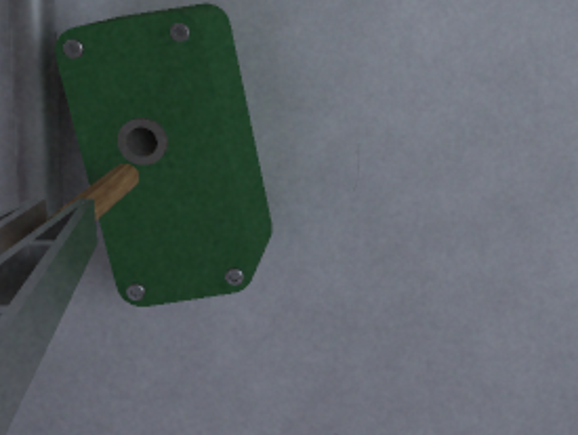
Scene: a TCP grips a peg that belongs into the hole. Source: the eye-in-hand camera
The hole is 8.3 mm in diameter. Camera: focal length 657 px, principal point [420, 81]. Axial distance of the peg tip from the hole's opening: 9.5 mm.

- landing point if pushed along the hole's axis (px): [140, 163]
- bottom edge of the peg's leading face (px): [127, 186]
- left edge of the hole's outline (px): [126, 142]
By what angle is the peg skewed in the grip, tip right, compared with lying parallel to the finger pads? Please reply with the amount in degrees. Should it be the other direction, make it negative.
0
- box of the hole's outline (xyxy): [126, 127, 157, 156]
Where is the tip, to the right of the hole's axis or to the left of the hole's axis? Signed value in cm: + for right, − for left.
-0.1
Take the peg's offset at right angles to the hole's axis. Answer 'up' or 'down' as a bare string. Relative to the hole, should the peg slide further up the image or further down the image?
up
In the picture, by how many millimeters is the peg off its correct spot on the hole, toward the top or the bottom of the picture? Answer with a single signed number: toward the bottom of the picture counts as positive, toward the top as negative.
+6 mm
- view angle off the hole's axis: 26 degrees
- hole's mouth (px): [141, 142]
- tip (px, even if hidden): [126, 175]
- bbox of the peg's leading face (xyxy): [115, 165, 137, 186]
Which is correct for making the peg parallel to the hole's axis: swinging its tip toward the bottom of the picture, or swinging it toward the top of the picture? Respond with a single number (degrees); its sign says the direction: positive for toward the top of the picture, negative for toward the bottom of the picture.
0
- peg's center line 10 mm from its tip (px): [109, 189]
